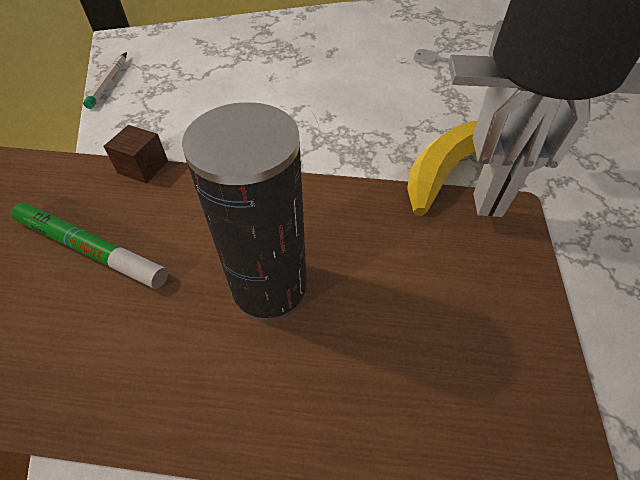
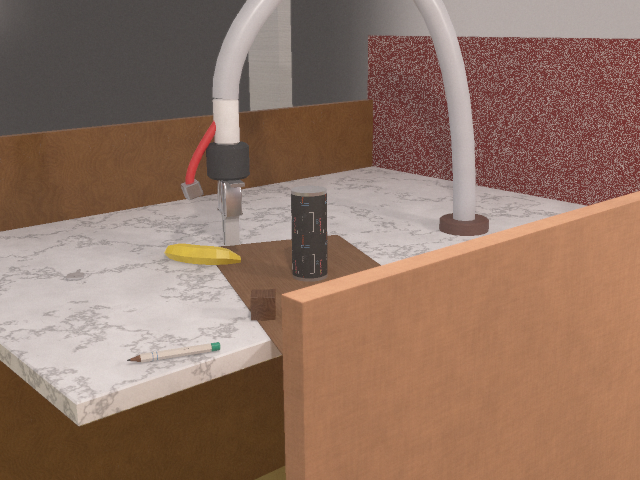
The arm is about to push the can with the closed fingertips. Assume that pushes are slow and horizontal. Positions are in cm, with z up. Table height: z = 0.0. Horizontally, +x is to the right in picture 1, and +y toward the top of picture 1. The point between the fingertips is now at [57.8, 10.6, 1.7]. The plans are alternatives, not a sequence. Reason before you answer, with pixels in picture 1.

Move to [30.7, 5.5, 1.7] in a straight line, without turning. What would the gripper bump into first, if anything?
Path of the gripper's tip: [487, 204] to [121, 257]
Height above the table: 1.7 cm to 1.7 cm
After 12.6 cm, the body of the gripper hits the can at [285, 113].
Answer: The can

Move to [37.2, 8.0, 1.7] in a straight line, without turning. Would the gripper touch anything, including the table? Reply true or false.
Path of the gripper's tip: [487, 204] to [219, 229]
Height above the table: 1.7 cm to 1.7 cm
After 13.3 cm, the body of the gripper hits the can at [279, 109].
Answer: true
